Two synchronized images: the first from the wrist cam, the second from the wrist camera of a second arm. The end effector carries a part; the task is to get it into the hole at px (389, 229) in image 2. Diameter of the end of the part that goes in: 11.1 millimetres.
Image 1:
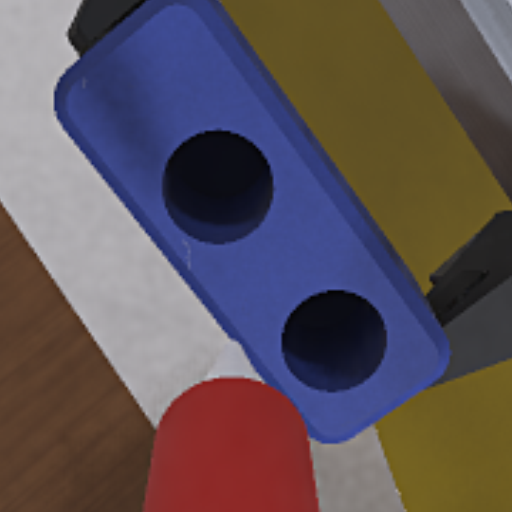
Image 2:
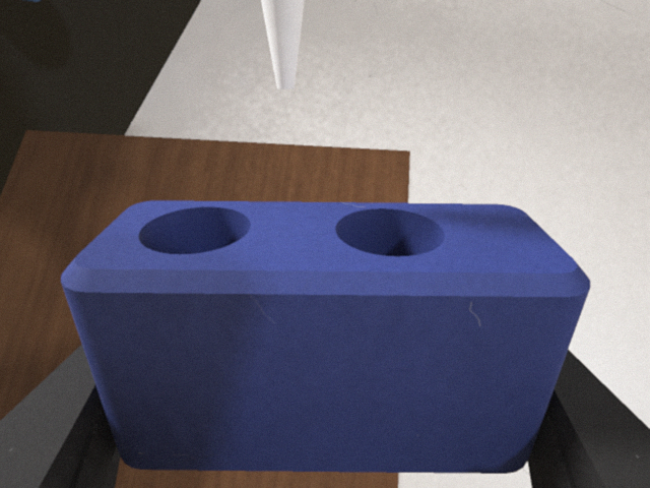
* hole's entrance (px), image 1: (217, 188)
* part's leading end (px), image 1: (232, 349)
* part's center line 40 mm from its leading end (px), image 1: (231, 487)
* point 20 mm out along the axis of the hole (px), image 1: (215, 221)
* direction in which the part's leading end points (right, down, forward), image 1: [0.01, -0.44, 0.90]
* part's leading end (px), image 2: (285, 88)
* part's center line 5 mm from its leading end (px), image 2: (284, 45)
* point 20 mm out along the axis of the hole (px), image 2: (403, 66)
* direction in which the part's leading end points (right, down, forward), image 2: [-0.01, 0.88, 0.47]
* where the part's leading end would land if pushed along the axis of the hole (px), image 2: (289, 204)
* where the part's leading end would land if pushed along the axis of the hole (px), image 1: (232, 310)
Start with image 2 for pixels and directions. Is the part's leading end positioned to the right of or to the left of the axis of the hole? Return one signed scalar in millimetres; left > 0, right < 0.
14
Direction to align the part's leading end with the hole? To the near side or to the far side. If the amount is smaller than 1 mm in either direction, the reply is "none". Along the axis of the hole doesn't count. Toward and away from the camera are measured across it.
near side
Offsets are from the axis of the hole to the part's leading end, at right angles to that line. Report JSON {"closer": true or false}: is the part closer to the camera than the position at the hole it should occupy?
{"closer": false}
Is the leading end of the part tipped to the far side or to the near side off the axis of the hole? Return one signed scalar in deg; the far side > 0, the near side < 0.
0
